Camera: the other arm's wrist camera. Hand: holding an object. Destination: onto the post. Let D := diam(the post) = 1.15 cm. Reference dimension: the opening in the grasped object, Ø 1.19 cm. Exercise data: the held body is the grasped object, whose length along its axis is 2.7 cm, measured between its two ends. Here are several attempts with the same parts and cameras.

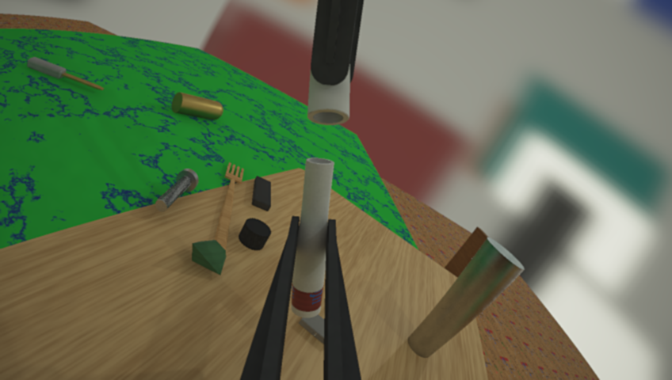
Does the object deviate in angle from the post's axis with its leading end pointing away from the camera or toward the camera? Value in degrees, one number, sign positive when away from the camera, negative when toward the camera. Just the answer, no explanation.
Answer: -26

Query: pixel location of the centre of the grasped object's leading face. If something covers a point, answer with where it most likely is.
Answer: (328, 117)

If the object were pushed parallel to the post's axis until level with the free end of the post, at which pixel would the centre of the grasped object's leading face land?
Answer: (323, 161)

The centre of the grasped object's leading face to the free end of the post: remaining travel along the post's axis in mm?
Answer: 17.7 mm

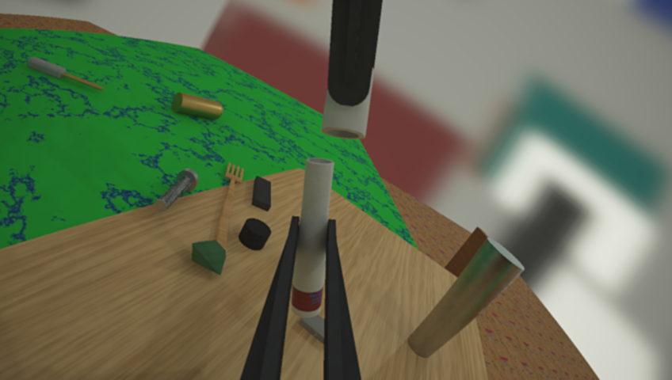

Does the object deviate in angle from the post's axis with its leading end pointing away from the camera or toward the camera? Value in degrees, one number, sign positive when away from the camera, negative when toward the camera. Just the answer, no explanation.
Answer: -18

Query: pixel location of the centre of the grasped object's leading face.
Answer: (342, 134)

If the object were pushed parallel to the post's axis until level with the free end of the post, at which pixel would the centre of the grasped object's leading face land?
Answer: (338, 168)

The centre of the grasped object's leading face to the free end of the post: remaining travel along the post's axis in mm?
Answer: 12.9 mm

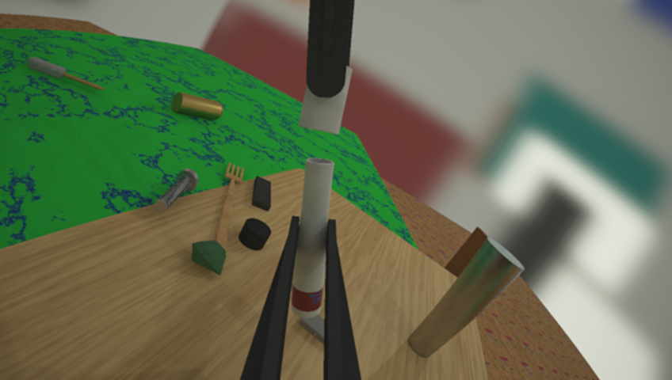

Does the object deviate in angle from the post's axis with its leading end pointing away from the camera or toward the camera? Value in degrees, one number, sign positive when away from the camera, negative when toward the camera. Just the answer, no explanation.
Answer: -6

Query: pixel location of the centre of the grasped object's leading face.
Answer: (318, 130)

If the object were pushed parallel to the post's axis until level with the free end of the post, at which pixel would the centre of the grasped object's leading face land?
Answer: (315, 160)

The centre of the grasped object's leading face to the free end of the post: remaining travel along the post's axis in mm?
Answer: 12.3 mm
